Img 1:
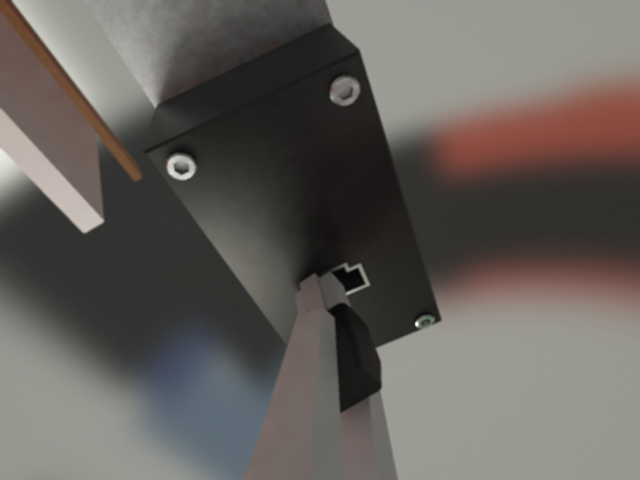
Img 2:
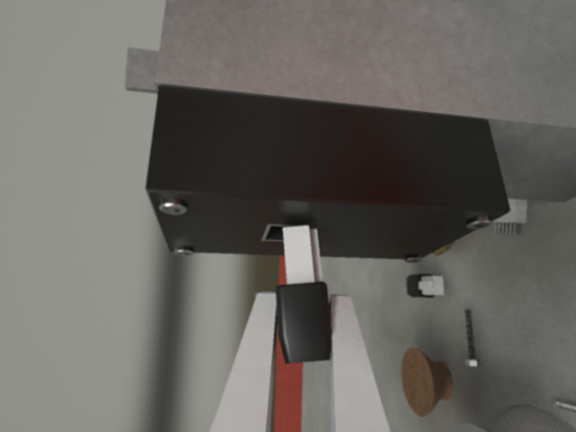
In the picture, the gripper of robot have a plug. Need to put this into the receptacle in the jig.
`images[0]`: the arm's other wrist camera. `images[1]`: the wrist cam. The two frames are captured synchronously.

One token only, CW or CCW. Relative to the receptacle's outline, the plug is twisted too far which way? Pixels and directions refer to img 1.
CCW
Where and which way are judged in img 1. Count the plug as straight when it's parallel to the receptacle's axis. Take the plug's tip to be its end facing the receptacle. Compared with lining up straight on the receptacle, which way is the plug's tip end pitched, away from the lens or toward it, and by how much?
Away from the lens, 3.4°
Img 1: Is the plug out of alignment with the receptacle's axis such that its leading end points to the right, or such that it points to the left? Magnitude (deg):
0.3 degrees right
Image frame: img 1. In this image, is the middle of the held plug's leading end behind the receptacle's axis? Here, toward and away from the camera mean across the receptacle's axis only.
no
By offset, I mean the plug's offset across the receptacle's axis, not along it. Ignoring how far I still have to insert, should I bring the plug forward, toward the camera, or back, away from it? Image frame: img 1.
I should bring it back.
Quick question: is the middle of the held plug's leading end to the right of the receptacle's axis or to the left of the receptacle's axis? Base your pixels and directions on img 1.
left
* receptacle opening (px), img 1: (341, 284)
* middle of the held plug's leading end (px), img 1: (318, 289)
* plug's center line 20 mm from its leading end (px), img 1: (333, 345)
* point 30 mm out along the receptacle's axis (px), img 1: (373, 376)
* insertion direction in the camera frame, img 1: [-0.19, -0.59, 0.78]
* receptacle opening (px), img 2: (280, 233)
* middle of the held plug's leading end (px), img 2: (296, 232)
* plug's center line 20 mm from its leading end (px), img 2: (302, 308)
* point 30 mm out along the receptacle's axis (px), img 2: (281, 344)
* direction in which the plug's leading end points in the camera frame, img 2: [-0.08, -0.93, 0.35]
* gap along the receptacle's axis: 2 mm
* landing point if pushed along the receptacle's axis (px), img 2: (295, 226)
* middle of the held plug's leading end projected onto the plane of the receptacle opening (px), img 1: (317, 285)
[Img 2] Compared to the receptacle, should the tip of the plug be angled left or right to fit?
Right.
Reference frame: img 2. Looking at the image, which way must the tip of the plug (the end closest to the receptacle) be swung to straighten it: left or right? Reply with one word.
right
